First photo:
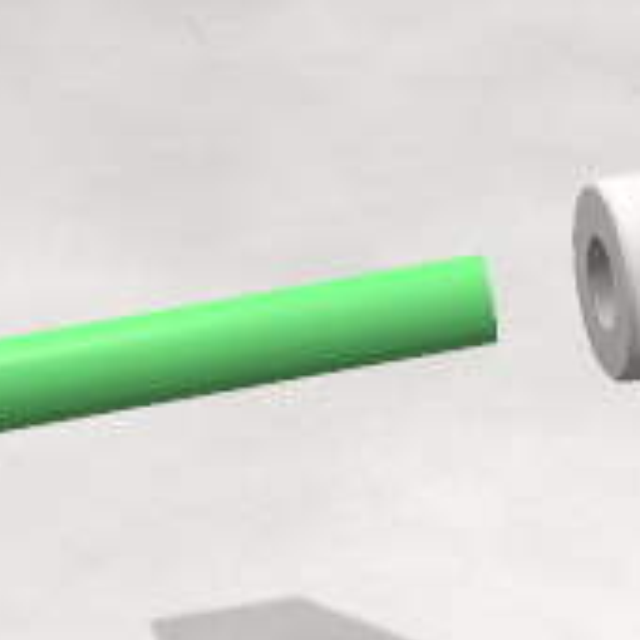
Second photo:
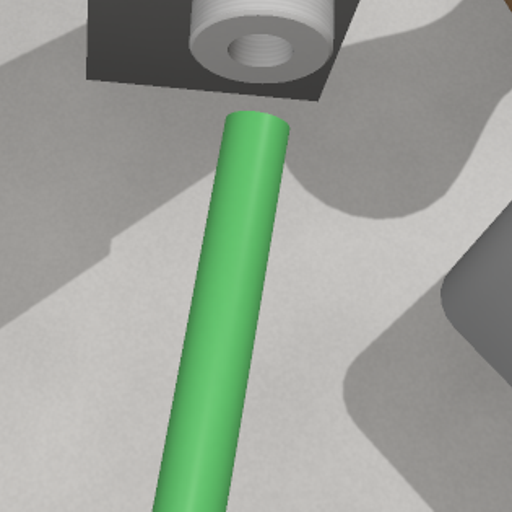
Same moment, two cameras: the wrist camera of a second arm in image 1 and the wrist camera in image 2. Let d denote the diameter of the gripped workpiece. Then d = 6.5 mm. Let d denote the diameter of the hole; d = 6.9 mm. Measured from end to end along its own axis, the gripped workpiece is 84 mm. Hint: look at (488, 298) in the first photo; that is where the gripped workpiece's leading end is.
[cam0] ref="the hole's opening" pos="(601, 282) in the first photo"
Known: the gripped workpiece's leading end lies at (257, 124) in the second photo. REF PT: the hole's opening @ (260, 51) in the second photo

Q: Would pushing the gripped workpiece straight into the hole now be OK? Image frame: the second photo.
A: No. Swing the gripped workpiece's tail end 7° right and 5° toward the camera, pivoting on its tip. Then push it straight in.

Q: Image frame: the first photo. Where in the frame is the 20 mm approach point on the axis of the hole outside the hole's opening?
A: (333, 320)

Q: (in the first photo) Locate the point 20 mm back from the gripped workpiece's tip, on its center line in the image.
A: (213, 347)

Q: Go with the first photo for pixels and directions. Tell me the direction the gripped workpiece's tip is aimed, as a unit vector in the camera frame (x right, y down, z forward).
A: [0.97, -0.17, 0.16]

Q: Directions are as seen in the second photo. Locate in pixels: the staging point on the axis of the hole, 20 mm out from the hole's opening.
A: (253, 230)

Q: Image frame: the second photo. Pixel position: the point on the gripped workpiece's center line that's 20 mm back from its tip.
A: (223, 316)

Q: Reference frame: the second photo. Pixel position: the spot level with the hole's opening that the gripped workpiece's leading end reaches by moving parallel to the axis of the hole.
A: (260, 51)

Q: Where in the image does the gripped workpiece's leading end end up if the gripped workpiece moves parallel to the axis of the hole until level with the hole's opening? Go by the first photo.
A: (601, 282)

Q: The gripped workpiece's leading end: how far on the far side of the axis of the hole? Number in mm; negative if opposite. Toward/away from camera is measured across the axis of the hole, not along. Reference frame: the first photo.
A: 0.0

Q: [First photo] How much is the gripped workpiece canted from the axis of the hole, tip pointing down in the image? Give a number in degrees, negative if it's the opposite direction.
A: -2

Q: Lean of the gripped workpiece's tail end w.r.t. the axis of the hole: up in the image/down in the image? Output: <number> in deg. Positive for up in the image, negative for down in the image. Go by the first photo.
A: -2
